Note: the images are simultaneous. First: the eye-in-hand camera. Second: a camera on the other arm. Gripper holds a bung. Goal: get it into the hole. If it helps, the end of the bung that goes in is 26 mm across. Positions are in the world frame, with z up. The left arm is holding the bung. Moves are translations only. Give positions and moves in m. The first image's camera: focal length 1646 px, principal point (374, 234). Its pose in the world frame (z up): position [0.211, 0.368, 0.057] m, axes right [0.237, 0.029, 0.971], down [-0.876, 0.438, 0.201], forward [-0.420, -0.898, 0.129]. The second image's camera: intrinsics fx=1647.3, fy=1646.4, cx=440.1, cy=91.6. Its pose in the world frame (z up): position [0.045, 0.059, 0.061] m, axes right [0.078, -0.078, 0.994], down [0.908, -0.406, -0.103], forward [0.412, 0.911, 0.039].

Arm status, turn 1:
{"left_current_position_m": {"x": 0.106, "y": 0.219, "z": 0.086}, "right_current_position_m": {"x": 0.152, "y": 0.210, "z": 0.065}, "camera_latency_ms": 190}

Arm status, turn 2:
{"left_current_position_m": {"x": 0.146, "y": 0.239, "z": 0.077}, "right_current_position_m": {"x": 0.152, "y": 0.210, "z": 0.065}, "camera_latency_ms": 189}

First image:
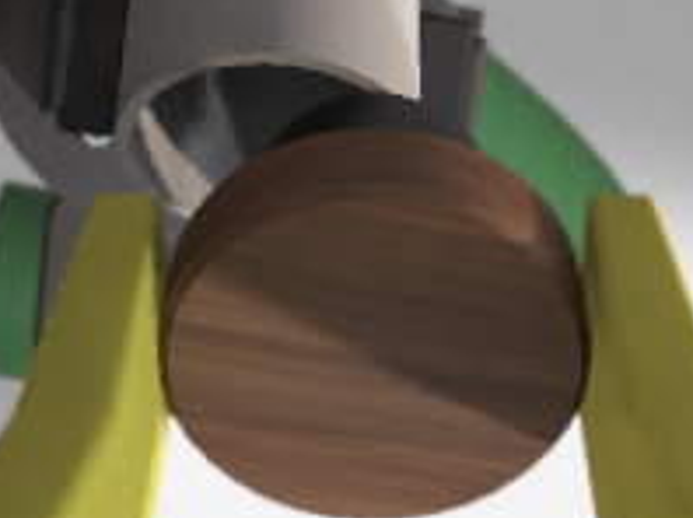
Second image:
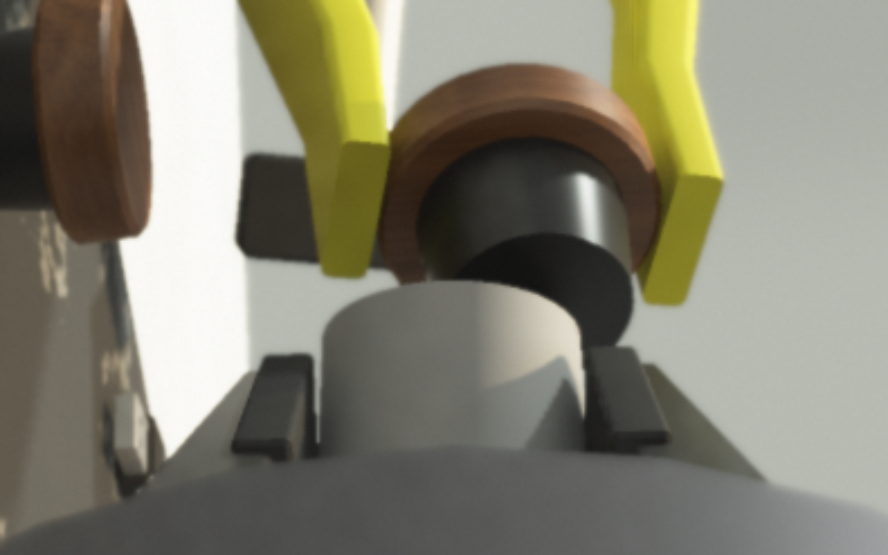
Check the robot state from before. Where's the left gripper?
{"x": 0.146, "y": 0.239, "z": 0.077}
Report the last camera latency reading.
189 ms
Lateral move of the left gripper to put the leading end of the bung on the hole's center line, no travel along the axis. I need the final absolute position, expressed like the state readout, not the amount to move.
{"x": 0.145, "y": 0.239, "z": 0.067}
